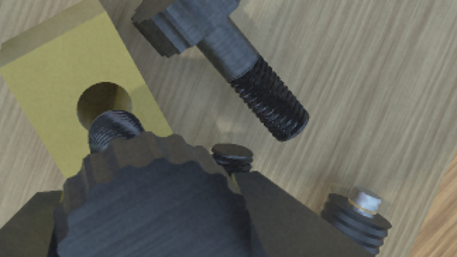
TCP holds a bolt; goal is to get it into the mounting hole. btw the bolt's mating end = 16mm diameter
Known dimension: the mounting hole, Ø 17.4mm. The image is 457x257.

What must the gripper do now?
It's lined up and straight, so slide it straight in.
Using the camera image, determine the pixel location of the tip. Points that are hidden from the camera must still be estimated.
(115, 135)
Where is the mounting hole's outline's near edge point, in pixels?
(95, 83)
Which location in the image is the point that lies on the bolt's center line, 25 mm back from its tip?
(127, 167)
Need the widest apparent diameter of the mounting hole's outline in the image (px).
56 px
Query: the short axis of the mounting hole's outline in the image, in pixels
52 px
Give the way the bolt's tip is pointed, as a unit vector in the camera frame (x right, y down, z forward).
[-0.27, -0.20, 0.94]
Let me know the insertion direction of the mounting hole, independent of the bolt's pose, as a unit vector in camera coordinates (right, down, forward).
[-0.27, -0.20, 0.94]
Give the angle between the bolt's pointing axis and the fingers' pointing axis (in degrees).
8°
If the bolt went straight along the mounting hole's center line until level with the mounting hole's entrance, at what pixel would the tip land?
(105, 109)
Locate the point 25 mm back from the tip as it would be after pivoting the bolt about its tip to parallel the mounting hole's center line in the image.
(127, 167)
